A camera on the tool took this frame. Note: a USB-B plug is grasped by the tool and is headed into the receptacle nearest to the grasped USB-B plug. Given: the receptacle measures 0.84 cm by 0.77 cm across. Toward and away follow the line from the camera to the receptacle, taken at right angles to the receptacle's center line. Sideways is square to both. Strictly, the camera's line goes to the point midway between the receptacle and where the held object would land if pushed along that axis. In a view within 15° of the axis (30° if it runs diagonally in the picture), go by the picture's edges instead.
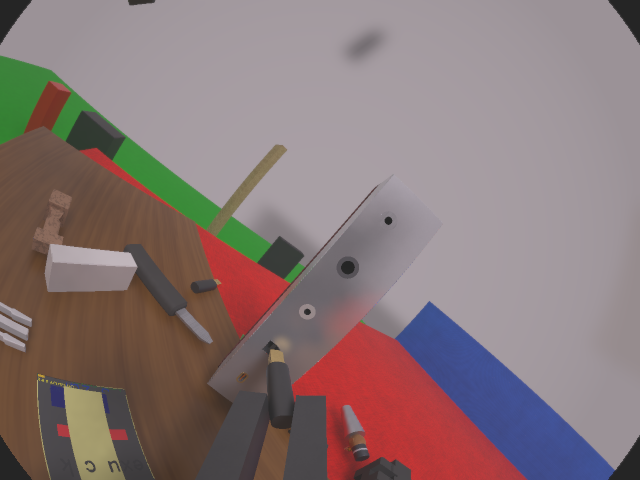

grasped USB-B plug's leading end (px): [275, 354]
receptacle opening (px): [271, 348]
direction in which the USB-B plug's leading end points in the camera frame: [-0.22, -0.25, 0.94]
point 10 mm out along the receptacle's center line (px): [267, 357]
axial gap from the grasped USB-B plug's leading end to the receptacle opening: 2.3 mm
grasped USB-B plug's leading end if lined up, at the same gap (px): [270, 350]
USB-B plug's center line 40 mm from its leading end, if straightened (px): [258, 400]
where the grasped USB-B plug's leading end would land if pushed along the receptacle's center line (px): [276, 352]
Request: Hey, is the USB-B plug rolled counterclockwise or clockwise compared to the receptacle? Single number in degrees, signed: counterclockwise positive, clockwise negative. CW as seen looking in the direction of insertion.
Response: +26
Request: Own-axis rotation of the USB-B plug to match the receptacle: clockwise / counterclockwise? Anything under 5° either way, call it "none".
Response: clockwise
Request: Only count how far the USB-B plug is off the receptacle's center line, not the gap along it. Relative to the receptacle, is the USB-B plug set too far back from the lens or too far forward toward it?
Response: Too far back from the lens, 1.3 mm.
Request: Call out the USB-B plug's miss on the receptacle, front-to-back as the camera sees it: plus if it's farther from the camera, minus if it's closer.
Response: +1.3 mm
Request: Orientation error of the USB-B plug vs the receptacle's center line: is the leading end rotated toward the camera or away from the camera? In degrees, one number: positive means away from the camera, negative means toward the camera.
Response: -6
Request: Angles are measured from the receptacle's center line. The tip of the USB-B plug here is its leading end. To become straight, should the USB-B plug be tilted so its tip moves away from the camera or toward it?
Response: It should be tilted so its tip moves away from the camera.
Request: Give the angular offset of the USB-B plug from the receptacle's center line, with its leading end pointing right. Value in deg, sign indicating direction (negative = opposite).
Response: -16
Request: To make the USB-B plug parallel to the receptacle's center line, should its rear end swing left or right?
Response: left
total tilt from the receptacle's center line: 17°
